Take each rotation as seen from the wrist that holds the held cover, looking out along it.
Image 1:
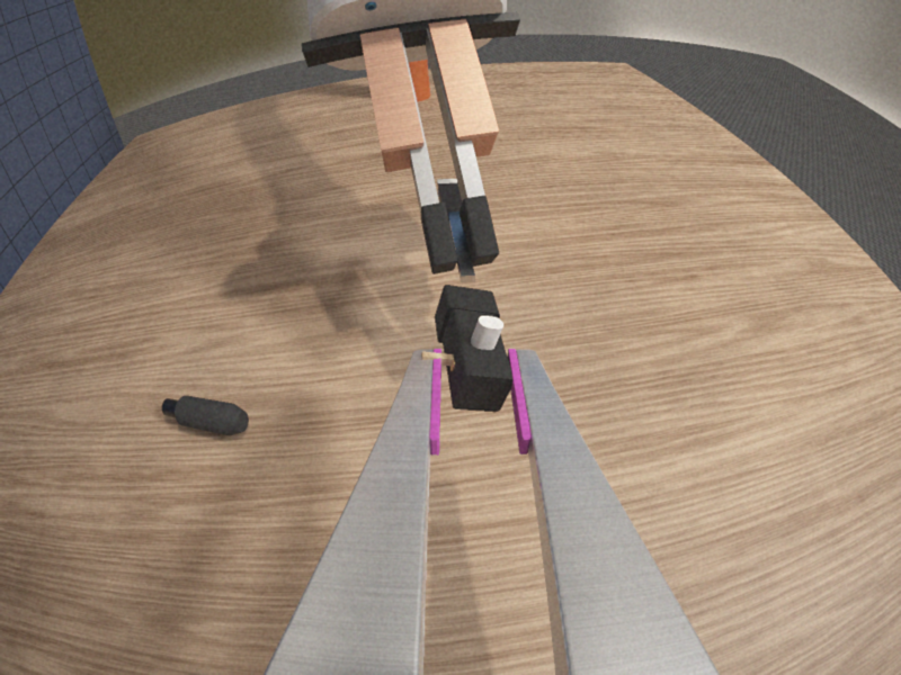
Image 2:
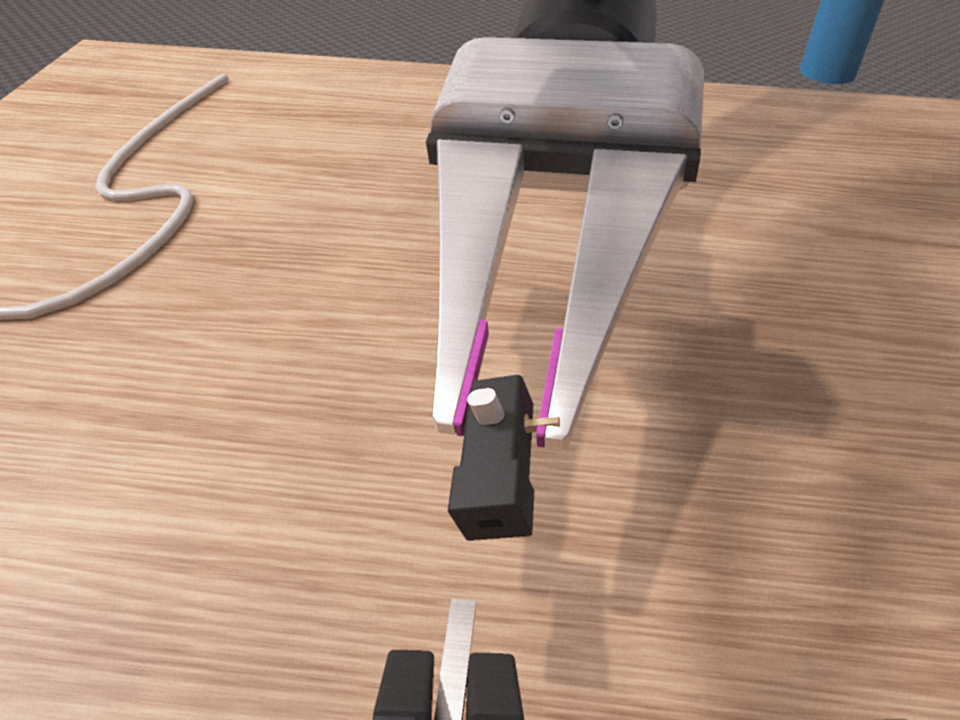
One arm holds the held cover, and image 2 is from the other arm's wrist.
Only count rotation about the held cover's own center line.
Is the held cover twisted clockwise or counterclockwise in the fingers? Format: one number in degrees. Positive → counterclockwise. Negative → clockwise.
-15
